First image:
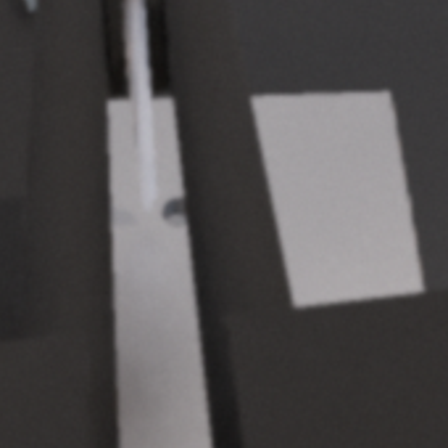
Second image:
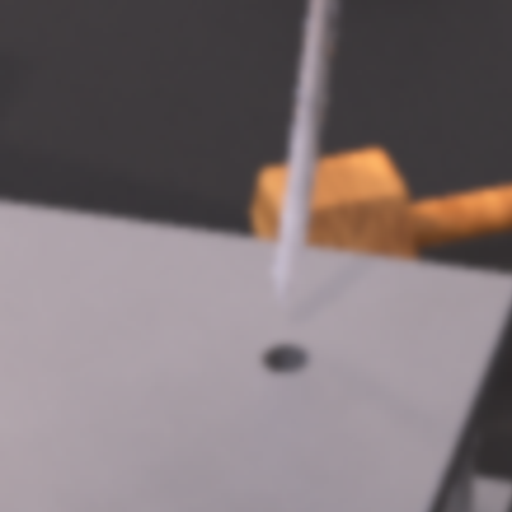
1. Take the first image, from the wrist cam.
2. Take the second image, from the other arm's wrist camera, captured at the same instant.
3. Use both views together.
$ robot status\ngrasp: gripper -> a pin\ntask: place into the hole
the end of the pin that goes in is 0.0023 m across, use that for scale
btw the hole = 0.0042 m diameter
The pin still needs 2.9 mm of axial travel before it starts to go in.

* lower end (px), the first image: (148, 211)
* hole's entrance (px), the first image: (178, 212)
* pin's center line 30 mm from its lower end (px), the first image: (136, 50)
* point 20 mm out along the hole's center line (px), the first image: (183, 128)
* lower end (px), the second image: (283, 305)
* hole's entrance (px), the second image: (285, 358)
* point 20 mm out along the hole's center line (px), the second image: (279, 167)
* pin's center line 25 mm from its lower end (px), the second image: (317, 59)
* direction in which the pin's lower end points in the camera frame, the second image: [-0.15, 0.79, 0.59]
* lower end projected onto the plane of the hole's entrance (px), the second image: (284, 332)
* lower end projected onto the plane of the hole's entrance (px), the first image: (148, 222)
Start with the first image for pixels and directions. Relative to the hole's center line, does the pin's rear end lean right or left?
left
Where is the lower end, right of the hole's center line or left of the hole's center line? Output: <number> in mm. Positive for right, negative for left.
-3.8
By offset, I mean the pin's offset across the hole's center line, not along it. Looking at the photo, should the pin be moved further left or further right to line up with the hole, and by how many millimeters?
Further right, 3.8 mm
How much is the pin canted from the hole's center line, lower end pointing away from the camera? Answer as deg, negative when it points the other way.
-7
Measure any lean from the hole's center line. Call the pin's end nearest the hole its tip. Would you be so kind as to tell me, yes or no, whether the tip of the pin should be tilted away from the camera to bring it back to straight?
Yes
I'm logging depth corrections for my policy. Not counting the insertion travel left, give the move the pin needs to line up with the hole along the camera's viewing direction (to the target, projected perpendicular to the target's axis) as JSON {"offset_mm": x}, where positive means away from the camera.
{"offset_mm": 1.5}
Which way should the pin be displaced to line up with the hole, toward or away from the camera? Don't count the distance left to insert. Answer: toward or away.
away
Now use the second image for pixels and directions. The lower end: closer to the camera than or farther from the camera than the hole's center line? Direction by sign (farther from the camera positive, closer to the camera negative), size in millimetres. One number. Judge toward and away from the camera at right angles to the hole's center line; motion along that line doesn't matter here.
4.1
